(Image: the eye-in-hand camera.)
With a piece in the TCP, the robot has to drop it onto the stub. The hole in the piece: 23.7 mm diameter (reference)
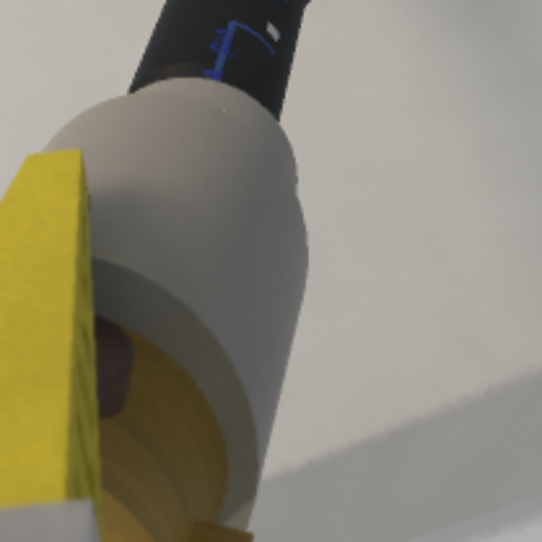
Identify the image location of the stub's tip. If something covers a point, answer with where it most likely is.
[193, 139]
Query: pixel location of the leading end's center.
[195, 173]
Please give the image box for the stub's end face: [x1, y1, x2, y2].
[129, 82, 258, 193]
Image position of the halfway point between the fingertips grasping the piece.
[96, 380]
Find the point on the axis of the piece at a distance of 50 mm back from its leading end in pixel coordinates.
[104, 372]
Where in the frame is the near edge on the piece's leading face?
[224, 82]
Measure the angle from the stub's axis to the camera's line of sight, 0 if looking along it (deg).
33°
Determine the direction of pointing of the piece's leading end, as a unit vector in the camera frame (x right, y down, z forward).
[0.19, -0.34, 0.92]
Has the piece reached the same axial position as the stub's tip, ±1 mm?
no
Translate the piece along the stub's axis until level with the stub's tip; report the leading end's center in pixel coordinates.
[211, 121]
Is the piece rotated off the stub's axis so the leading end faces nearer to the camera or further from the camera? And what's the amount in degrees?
further, 8°
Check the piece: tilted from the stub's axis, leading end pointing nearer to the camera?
no
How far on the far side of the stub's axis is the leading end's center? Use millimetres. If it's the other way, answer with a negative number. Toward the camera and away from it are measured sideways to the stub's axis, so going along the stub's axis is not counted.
-3.7
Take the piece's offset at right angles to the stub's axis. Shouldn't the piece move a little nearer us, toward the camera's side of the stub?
No
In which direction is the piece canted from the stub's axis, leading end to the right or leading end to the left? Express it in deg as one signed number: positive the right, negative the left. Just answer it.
3
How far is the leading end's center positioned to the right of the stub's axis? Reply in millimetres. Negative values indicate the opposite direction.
1.6
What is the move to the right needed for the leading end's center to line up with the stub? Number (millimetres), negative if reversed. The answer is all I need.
-1.6
